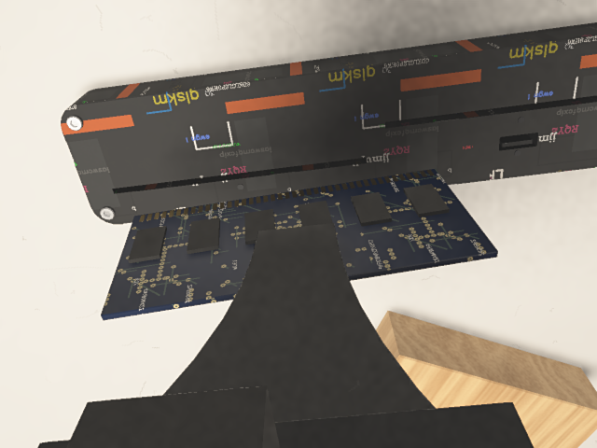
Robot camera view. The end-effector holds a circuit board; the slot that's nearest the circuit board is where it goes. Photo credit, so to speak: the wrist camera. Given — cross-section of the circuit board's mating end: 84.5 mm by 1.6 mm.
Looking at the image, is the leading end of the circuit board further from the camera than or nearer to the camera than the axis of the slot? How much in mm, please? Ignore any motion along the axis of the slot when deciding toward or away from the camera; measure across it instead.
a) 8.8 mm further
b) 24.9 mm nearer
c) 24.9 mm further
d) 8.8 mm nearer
d

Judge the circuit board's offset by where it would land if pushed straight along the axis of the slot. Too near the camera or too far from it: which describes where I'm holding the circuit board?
Too near the camera.

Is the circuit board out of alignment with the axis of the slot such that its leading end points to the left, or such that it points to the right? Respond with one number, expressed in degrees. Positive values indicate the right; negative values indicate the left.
-5

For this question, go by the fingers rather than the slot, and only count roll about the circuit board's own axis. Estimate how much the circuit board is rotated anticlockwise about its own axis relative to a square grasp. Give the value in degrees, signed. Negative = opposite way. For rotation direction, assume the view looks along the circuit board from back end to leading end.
0

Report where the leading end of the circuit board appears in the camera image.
(286, 194)

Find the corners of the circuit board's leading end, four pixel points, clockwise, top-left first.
(141, 214), (428, 169), (427, 174), (143, 219)

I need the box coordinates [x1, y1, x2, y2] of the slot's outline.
[116, 157, 362, 193]

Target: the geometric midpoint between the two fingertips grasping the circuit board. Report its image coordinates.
(298, 243)

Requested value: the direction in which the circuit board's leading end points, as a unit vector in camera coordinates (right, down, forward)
[-0.10, -0.52, 0.85]

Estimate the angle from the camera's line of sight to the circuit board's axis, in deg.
29°

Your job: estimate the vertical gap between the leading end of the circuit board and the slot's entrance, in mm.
26.8 mm

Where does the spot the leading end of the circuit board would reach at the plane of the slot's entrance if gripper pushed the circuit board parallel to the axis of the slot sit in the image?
(286, 156)

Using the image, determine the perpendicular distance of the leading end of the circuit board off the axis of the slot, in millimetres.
17.2 mm
